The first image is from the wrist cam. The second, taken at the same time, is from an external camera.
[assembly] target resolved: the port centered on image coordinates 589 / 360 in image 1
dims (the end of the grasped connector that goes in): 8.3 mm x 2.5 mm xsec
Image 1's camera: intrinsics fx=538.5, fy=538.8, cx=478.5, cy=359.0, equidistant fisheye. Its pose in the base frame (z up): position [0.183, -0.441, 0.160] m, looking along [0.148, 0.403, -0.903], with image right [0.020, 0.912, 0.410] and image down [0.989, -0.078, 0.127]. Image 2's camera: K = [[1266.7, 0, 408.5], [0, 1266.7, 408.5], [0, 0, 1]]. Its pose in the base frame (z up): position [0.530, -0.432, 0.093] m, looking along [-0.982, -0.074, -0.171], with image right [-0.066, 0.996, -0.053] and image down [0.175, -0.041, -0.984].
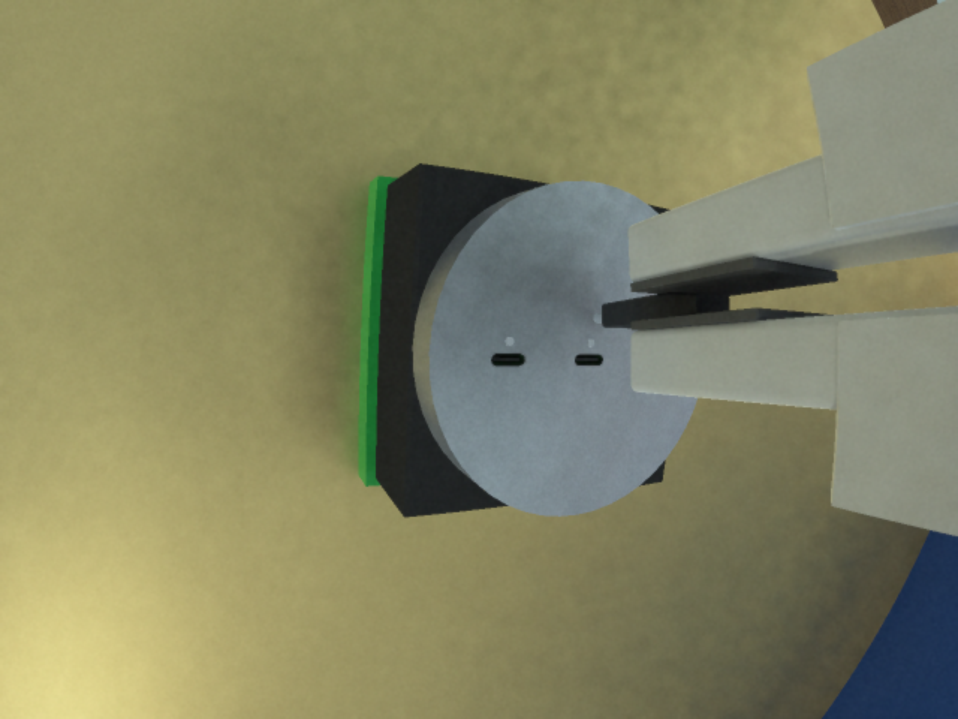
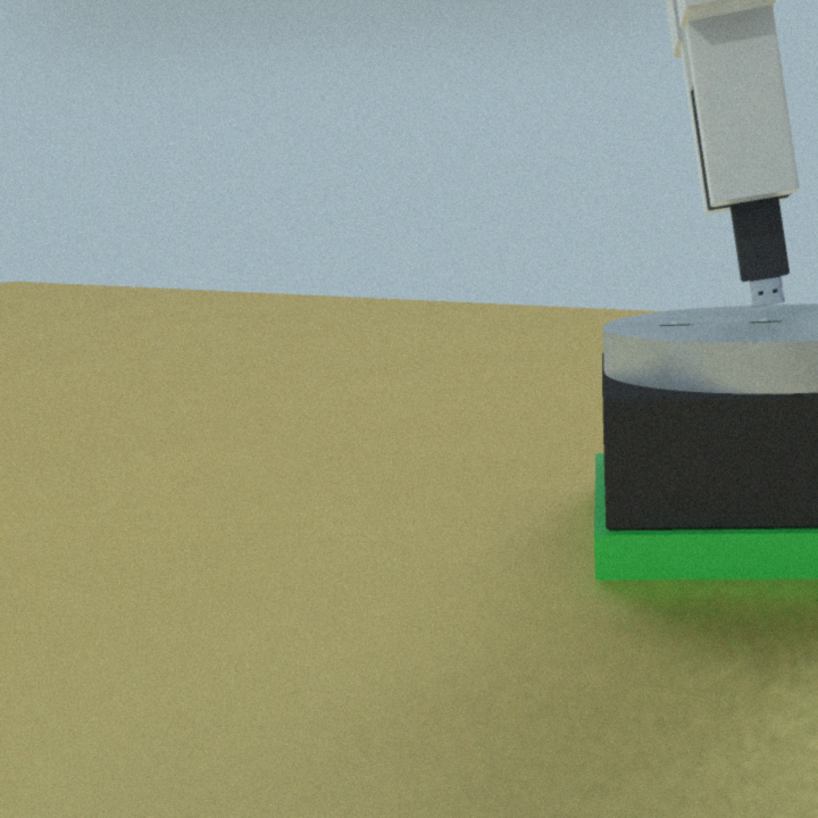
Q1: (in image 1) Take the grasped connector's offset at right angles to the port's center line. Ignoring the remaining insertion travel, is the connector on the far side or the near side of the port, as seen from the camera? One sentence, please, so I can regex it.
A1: It is on the far side.

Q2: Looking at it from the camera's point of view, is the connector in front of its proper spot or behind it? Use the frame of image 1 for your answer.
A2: behind
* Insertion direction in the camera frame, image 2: [0.05, 0.98, 0.17]
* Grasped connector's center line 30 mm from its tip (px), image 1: (687,308)

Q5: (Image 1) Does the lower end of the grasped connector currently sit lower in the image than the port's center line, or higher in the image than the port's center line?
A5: Higher

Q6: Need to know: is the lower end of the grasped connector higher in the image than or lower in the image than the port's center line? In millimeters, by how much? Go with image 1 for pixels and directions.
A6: Higher, 11 mm
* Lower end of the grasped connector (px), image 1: (607,318)
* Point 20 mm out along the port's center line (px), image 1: (643,372)
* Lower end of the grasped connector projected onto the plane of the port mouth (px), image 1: (599,317)
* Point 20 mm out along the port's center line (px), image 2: (765,243)
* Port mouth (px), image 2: (765,322)
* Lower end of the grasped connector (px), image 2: (769,304)
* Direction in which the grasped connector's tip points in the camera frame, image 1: [-0.30, 0.00, 0.95]
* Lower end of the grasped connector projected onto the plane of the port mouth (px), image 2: (769,317)

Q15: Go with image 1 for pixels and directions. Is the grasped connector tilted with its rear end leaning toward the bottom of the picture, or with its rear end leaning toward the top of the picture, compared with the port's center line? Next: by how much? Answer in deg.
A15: Up, 6 degrees

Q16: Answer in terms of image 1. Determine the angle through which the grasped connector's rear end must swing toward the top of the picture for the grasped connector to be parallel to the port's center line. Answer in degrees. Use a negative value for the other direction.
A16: -6

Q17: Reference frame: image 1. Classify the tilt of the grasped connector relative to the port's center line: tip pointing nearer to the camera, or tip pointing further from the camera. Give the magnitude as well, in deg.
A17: Further, 8 degrees

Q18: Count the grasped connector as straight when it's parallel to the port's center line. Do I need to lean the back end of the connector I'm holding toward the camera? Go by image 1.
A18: No.

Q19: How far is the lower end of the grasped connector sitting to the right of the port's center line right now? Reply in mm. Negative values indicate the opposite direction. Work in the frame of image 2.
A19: 1

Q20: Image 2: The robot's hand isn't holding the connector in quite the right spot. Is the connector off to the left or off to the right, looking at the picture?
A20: It's off to the right.

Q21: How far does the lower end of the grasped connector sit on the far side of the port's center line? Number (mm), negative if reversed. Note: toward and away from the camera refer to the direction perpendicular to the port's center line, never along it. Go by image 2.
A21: 11

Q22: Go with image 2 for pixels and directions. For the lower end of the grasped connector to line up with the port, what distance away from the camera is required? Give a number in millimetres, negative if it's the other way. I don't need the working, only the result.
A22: -11
